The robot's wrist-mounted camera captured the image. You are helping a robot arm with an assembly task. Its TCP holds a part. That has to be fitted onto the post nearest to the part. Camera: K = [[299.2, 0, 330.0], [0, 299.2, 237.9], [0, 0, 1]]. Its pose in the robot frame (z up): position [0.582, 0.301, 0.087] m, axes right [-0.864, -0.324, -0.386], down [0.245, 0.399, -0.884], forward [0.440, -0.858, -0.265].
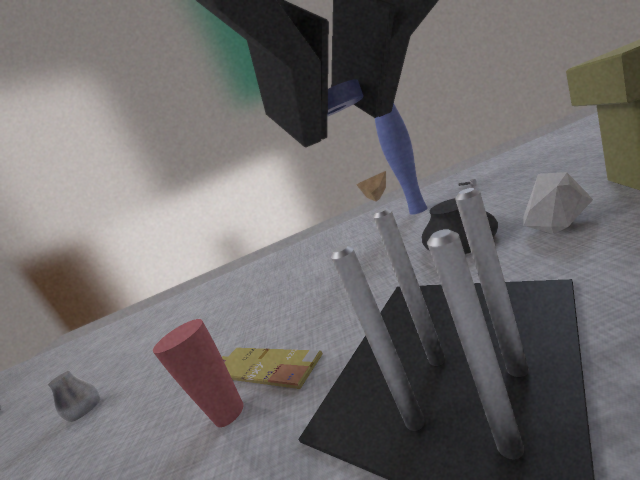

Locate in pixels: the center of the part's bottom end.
(335, 110)
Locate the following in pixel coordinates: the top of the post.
(381, 210)
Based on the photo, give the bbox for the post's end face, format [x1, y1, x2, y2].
[375, 207, 386, 212]
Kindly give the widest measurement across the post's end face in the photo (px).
12 px
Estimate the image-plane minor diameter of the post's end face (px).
3 px
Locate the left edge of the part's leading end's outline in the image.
(308, 122)
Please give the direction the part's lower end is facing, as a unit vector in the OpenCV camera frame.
[0.39, 0.88, 0.26]
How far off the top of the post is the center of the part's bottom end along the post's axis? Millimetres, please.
32.6 mm
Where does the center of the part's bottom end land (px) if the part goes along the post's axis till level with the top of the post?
(374, 212)
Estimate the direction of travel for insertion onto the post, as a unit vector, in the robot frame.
[0.00, 0.00, -1.00]
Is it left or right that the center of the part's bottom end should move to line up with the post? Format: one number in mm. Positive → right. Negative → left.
2.1
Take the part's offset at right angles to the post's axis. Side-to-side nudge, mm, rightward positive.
2.1 mm
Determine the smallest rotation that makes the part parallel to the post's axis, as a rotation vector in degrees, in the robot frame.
[0, 0, 0]
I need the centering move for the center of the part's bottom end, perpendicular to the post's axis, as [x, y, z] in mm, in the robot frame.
[-2.1, -0.3, 0.0]
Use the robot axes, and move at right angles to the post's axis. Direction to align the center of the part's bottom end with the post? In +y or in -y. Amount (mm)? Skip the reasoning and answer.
-y, 0.3 mm
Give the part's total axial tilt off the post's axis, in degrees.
0°
